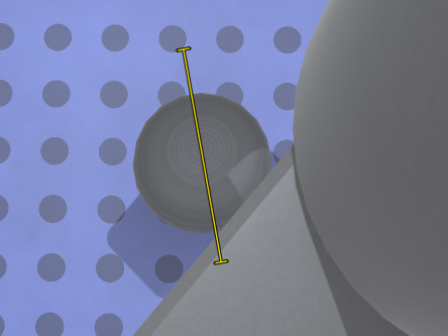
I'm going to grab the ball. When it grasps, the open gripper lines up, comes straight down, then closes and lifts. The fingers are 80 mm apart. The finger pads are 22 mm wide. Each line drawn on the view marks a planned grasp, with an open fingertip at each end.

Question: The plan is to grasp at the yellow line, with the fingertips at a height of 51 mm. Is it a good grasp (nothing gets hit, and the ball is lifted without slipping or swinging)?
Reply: No
